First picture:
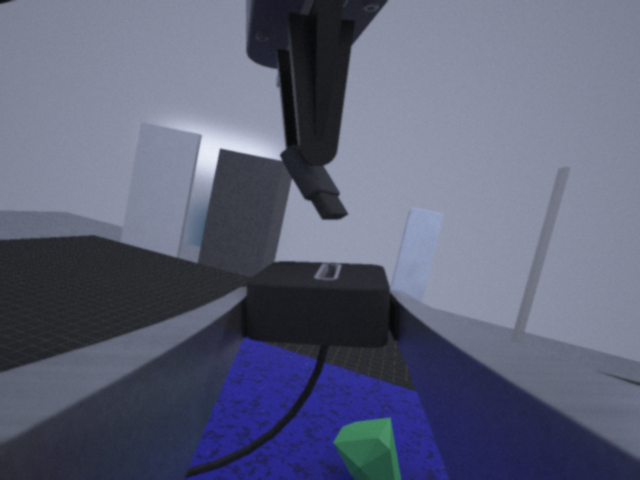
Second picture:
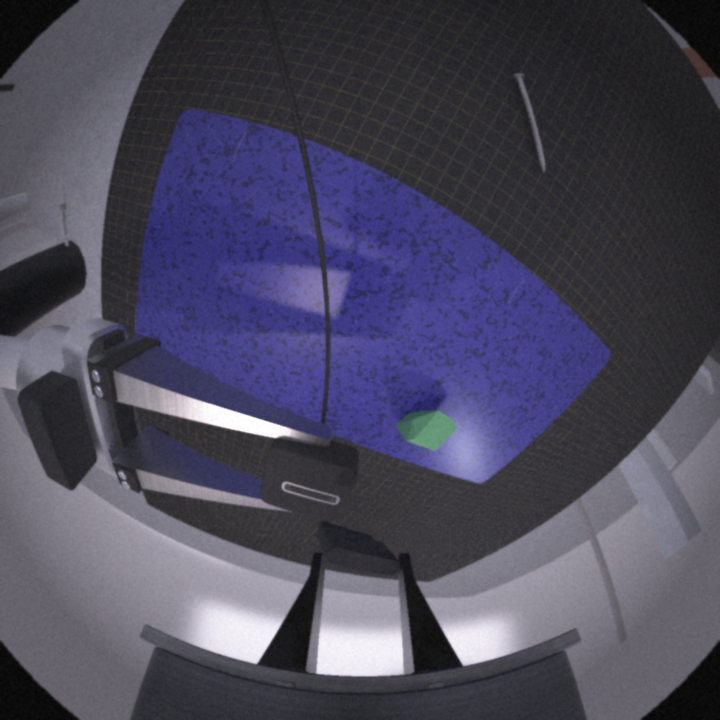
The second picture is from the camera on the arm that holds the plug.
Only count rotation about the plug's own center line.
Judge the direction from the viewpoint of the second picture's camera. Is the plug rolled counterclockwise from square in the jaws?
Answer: No

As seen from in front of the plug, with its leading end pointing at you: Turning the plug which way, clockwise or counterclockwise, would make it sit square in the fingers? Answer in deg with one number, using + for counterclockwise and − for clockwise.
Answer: -25

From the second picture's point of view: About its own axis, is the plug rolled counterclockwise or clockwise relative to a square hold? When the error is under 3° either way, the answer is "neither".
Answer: Clockwise

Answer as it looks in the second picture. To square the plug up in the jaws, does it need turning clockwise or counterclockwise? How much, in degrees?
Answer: Counterclockwise, 25°
